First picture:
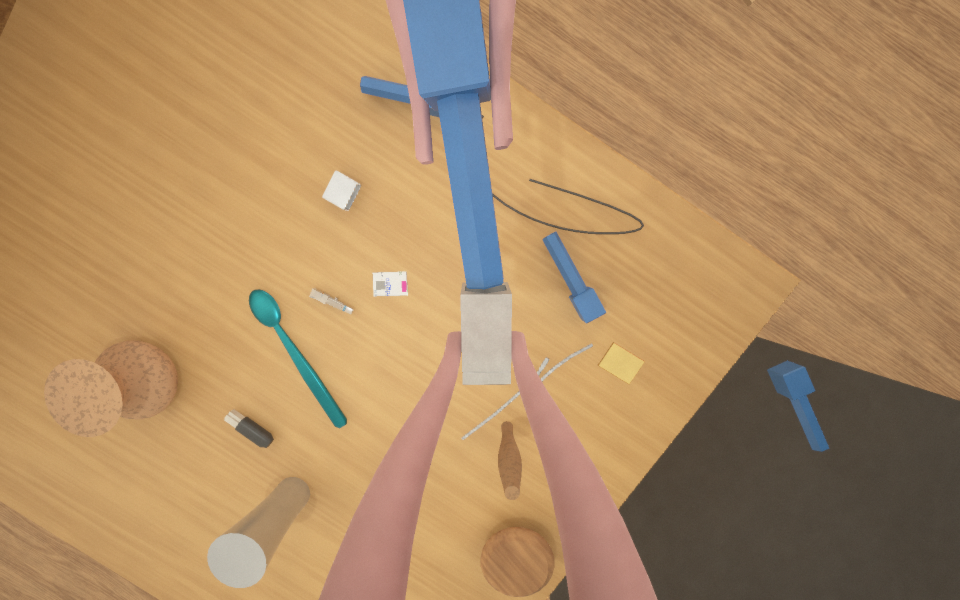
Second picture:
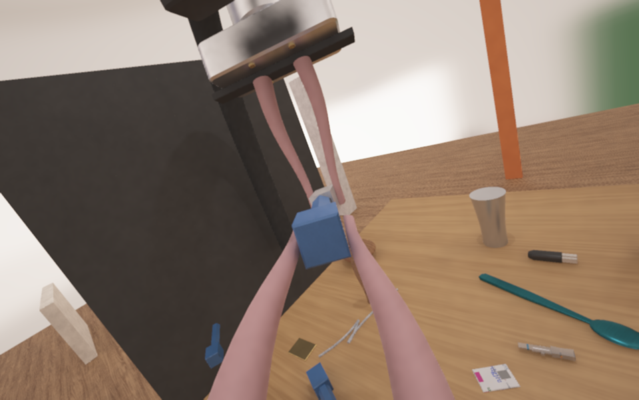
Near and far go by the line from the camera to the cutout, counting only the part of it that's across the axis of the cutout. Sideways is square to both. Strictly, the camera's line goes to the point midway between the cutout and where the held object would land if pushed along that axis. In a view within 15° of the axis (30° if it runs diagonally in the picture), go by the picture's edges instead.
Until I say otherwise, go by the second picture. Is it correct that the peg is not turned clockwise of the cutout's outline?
No

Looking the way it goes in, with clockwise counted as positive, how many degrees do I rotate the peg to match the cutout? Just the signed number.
-4.7

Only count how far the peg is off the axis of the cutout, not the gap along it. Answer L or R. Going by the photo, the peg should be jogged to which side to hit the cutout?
R

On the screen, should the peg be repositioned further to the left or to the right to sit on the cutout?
It should be repositioned further to the right.

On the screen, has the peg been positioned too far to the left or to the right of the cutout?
It has been positioned too far to the left.

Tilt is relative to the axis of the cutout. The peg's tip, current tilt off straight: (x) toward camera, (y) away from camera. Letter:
y

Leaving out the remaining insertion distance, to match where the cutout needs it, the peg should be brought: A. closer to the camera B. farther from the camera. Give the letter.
B

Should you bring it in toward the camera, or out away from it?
Out away from it

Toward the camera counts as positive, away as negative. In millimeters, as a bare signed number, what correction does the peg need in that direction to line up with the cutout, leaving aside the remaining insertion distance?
-1.6

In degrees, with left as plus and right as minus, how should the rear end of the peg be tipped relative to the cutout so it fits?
+5.3°
